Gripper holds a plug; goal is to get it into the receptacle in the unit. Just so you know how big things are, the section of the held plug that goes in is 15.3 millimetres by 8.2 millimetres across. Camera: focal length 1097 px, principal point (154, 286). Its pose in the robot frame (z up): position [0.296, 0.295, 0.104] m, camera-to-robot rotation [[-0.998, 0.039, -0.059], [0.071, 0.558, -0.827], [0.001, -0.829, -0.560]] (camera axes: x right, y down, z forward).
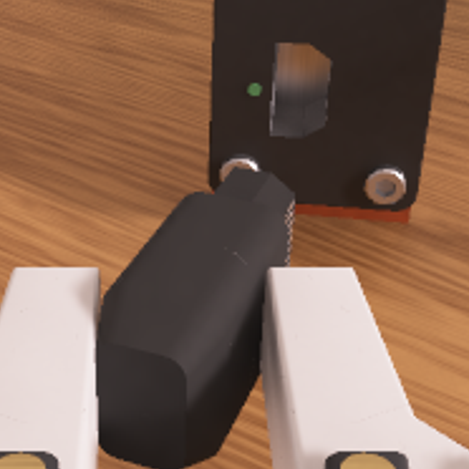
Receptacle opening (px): (300, 92)
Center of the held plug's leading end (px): (262, 224)
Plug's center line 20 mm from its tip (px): (209, 304)
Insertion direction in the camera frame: [0.16, -0.55, 0.82]
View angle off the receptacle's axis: 23.8°
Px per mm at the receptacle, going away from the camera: 5.9
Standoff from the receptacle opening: 40.9 mm
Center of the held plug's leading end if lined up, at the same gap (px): (284, 222)
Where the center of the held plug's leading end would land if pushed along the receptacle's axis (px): (282, 94)
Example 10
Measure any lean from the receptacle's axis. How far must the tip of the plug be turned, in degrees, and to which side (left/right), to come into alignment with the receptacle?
13.4 degrees, left
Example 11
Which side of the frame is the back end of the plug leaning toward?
Left
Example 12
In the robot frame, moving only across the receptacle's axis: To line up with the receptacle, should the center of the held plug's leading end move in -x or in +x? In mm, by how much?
2.7 mm -x
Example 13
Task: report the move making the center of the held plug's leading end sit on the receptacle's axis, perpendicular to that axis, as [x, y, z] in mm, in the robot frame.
[-2.7, 0.6, 0.6]
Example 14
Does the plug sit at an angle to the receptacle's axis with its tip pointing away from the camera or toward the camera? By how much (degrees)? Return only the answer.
0.1° away
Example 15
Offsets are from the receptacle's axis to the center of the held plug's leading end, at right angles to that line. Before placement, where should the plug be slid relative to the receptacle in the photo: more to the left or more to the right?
It should be slid more to the right.
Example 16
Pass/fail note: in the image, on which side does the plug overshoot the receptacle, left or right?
Left
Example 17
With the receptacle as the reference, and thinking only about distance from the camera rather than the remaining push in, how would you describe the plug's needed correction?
Closer to the camera
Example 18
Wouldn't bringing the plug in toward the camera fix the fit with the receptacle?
Yes
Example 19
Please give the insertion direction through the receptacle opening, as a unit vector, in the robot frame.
[-0.23, -0.97, 0.00]
